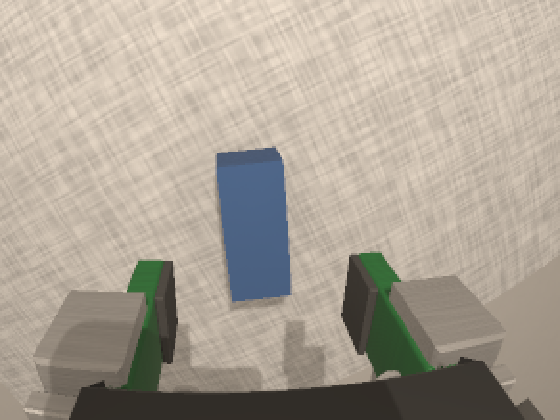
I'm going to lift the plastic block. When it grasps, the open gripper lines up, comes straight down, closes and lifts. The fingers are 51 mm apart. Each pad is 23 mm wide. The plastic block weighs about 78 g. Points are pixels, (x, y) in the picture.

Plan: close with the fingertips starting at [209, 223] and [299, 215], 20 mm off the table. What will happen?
It's held firmly, and lifts cleanly.
